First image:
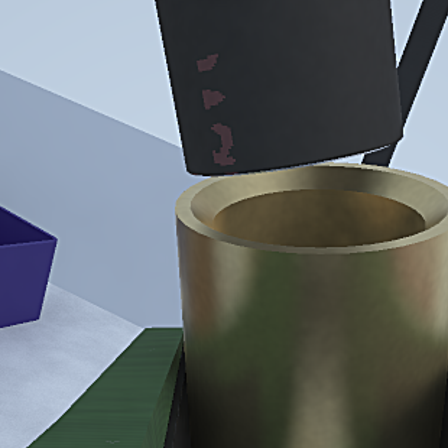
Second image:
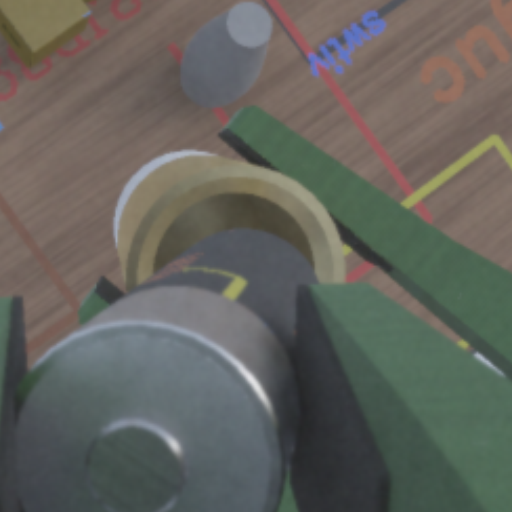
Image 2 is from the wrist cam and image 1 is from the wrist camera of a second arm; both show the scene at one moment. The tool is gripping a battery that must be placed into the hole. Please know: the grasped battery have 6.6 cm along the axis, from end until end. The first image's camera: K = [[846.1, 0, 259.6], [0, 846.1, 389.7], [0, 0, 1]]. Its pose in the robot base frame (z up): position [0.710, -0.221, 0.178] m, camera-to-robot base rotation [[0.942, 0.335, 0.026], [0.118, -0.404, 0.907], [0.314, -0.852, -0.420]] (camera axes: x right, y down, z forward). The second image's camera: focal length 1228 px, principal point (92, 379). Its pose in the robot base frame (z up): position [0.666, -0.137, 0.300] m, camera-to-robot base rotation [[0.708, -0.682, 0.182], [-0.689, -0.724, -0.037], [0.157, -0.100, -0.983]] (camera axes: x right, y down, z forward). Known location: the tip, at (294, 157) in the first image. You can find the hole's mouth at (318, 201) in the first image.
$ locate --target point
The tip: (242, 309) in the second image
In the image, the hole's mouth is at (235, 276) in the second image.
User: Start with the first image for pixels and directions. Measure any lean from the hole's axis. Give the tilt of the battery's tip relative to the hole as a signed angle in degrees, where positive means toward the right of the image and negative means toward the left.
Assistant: +9°

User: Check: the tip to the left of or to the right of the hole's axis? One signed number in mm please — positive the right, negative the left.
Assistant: -2.1

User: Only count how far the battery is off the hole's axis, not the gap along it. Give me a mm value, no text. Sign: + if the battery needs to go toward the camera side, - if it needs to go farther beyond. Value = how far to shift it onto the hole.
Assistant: -2.4

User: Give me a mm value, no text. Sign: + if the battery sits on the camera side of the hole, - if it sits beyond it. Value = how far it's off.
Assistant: 2.4

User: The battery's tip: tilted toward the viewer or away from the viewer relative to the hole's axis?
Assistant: toward

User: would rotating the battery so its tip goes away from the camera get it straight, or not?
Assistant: yes
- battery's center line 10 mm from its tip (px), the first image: (276, 29)
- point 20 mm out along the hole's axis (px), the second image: (258, 301)
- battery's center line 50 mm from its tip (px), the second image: (174, 410)
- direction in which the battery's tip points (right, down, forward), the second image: [0.22, -0.20, 0.95]
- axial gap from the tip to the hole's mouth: 4.6 mm
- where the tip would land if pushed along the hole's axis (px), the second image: (237, 303)
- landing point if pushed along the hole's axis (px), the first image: (294, 209)
